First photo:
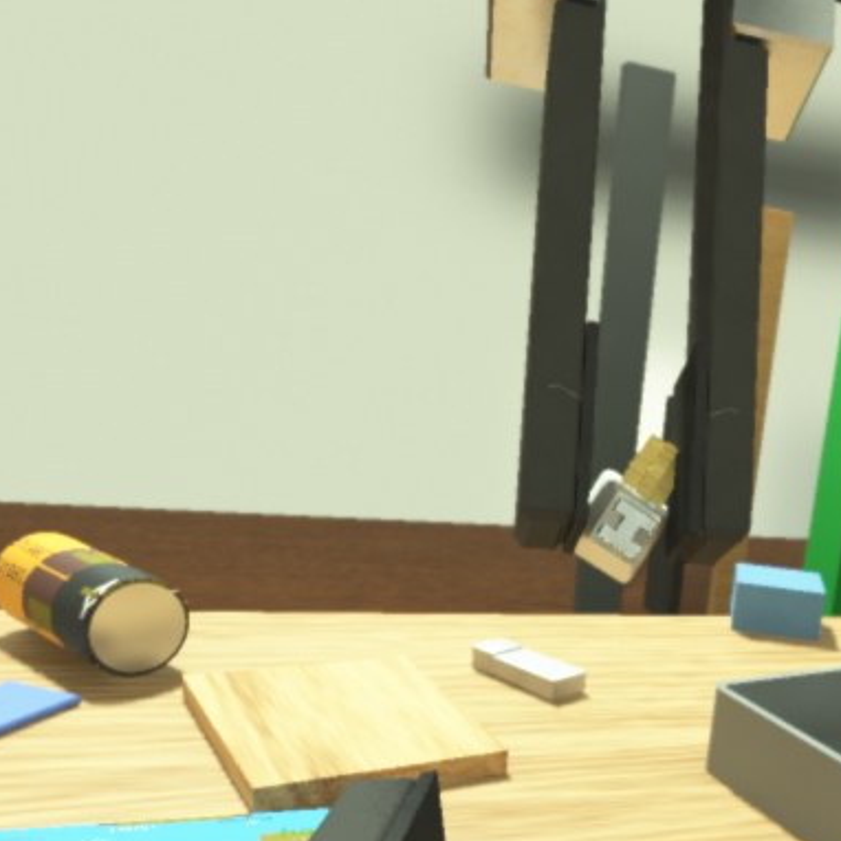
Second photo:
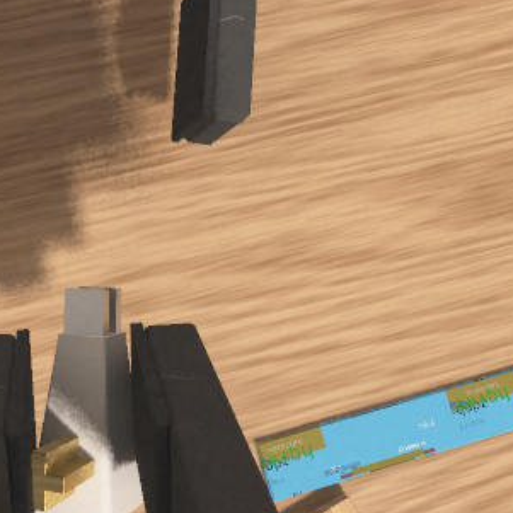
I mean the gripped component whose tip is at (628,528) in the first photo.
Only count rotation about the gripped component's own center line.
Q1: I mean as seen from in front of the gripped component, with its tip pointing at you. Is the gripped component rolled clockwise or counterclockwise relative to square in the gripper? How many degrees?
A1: 28° clockwise
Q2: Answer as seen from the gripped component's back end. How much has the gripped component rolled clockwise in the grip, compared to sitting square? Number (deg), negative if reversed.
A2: -28
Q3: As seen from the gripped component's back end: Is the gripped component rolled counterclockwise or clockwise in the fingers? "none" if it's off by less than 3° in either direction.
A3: Counterclockwise
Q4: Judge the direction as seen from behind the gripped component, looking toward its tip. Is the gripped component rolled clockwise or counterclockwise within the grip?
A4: Counterclockwise
